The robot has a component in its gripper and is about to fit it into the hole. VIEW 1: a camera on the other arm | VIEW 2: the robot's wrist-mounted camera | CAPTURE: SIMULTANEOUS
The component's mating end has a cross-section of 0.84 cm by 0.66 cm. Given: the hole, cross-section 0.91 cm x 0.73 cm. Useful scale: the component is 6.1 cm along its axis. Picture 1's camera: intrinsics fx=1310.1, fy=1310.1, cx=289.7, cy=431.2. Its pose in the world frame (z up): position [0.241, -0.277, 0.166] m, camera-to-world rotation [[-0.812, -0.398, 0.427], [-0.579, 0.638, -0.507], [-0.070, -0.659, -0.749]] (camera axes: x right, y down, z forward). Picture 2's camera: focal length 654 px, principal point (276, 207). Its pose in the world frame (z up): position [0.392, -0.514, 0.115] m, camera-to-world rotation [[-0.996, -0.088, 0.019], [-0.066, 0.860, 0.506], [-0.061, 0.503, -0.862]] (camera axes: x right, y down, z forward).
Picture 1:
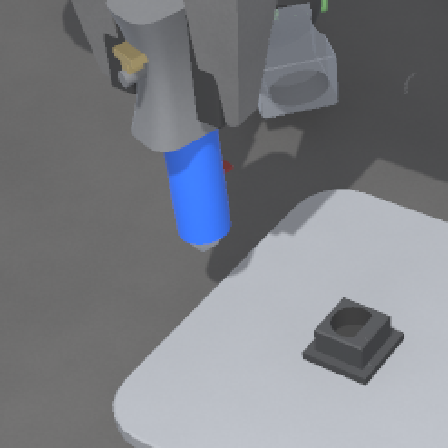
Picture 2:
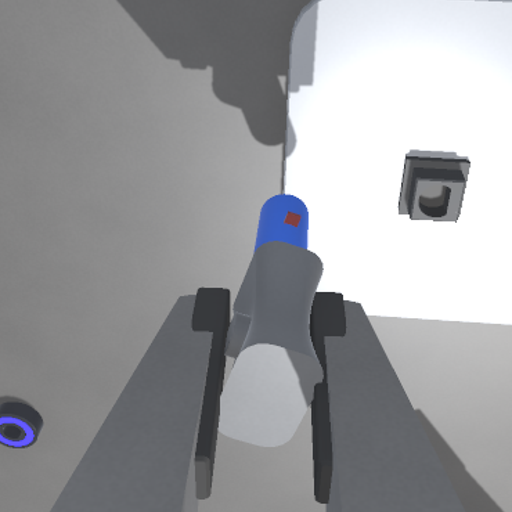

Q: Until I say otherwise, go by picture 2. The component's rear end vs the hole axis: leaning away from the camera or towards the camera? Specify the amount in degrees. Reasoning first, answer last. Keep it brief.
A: If it were straight, the component would be seen about 30° from end-on
It's seen about 30° from end-on
Its rear end leans 30 - 30 = 0°
So: 0°
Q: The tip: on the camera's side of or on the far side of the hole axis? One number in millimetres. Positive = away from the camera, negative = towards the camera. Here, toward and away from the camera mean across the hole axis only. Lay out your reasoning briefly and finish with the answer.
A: Picture 2: tip at (285, 204), hole at (437, 201)
Picture 1: tip at (207, 245), hole at (352, 322)
Let g be the gap along the axis, d the offset away from picture 2's camera, and s the offset to the right in picture 2
s ≈ -36.0 mm
In picture 2 it looks -9.2 mm out along the axis: 0.52 g + 0.84 d + 0.18 s = -9.2
In picture 1 it looks 18.2 mm out along the axis: 0.72 g - 0.64 d - 0.27 s = 18.2
Solving: g = 5.7 mm, d = -6.8 mm
So: -6.8
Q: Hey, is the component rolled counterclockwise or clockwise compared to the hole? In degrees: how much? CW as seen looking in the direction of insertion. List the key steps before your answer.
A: Across its tip, its midline runs from (278, 202) to (292, 207)
Matched to the hole, that would run from (277, 204) to (293, 205)
So it's rolled about 17° clockwise
So: 17° clockwise
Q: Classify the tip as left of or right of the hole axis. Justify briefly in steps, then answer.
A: Tip at (285, 204), hole at (437, 201)
Gap along the axis ≈ 5.8 mm
Pushed straight in, it lands at (286, 193)
Its miss has a component of 149.1 px left
Scale that way ≈ 4.14 px/mm
Offset = 149.1 / 4.14 = 36.0 mm
So: Left
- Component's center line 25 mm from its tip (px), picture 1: (192, 150)
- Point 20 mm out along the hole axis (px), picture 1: (348, 248)
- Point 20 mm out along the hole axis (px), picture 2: (451, 247)
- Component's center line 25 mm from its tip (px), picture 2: (279, 266)
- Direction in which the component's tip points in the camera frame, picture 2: [0.06, -0.51, 0.86]
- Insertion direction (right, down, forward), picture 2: [0.06, -0.50, 0.86]
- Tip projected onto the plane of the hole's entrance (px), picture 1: (210, 265)
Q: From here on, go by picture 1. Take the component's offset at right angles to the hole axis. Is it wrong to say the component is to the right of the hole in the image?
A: Yes
